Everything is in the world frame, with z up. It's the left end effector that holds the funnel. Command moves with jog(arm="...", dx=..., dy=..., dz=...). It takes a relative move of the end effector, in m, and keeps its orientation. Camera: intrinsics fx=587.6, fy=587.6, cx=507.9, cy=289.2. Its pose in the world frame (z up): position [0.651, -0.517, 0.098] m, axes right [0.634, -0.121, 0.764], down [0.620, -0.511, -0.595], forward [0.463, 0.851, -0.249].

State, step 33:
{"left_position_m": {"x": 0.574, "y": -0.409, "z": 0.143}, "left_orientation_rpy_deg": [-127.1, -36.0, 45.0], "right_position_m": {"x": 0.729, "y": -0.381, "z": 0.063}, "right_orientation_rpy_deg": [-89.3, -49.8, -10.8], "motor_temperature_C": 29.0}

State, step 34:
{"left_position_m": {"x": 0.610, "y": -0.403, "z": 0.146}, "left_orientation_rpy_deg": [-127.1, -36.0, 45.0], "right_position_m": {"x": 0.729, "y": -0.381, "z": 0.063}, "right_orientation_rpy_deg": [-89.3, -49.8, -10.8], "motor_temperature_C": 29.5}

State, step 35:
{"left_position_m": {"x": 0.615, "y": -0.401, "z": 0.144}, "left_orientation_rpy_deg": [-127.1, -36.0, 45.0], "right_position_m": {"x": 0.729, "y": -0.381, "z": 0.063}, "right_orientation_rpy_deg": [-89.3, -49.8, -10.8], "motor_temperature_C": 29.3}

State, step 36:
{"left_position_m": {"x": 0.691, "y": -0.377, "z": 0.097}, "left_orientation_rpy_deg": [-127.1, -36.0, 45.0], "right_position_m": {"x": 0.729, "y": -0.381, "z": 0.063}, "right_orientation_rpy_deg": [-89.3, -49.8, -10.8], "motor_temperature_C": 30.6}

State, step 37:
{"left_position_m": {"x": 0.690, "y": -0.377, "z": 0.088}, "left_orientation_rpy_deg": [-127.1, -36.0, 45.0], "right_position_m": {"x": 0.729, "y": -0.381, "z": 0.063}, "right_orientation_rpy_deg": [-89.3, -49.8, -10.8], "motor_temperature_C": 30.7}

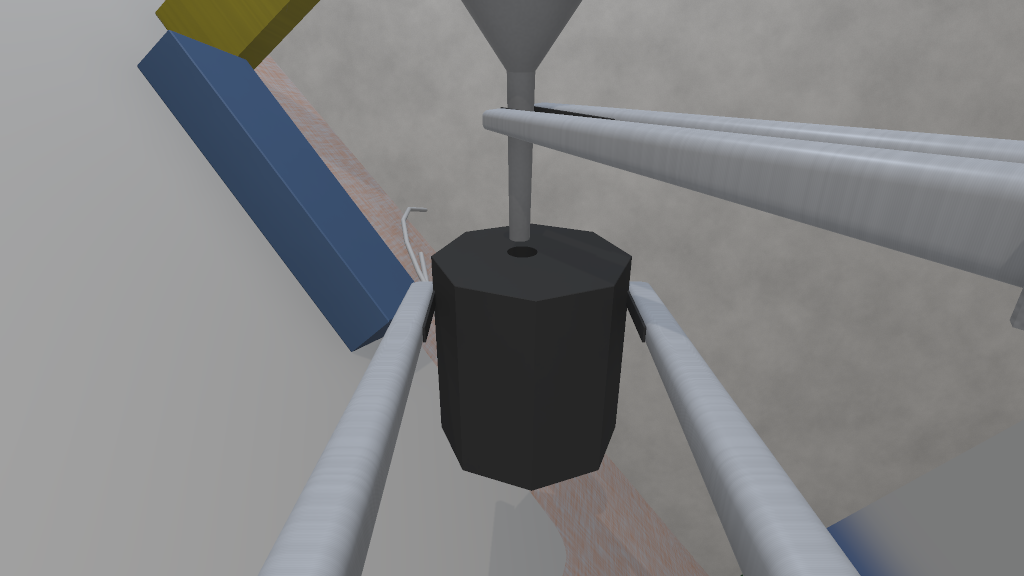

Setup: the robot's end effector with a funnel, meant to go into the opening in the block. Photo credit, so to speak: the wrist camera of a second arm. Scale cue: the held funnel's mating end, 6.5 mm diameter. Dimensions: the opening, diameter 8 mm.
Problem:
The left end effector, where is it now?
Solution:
{"x": 0.690, "y": -0.377, "z": 0.088}

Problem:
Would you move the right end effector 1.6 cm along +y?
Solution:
jog(arm="right", dx=0.000, dy=0.016, dz=0.000)

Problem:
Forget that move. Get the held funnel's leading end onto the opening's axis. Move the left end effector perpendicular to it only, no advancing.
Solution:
jog(arm="left", dx=0.001, dy=0.001, dz=0.001)
